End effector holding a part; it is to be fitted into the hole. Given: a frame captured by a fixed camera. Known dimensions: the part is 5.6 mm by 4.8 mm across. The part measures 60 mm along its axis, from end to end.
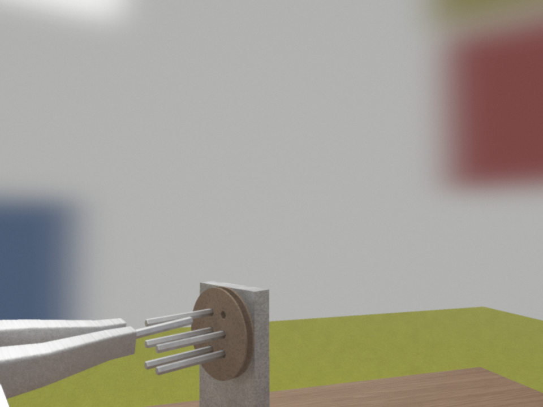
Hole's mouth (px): (223, 315)
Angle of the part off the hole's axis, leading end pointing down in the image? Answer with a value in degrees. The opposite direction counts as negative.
-3
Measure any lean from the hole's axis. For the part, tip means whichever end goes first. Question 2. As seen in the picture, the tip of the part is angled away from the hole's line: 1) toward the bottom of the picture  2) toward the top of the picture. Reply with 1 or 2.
2
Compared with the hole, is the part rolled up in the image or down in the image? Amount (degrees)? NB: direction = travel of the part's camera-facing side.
Unclear from this view: somewhere between 7° up and 45° down. A closer look or another angle would help.
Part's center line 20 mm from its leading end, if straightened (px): (165, 325)
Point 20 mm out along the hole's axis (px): (200, 319)
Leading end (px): (191, 320)
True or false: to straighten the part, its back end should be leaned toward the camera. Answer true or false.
false
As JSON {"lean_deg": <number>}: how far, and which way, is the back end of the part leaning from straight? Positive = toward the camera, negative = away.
{"lean_deg": 4}
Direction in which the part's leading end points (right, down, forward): [0.67, 0.00, 0.74]
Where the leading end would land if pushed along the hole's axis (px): (223, 314)
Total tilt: 5°
